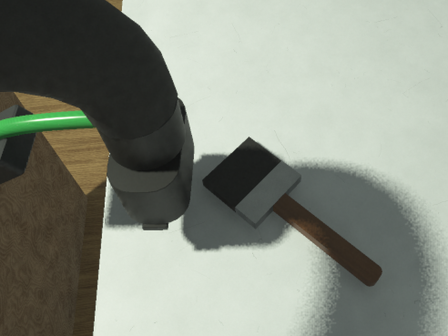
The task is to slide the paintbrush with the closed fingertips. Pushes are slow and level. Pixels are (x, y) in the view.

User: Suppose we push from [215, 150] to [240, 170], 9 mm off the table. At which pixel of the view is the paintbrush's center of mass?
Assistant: [276, 199]

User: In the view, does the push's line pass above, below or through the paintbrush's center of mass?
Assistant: Through it

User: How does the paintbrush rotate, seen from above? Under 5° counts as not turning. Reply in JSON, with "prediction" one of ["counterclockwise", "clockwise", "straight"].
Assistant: {"prediction": "straight"}
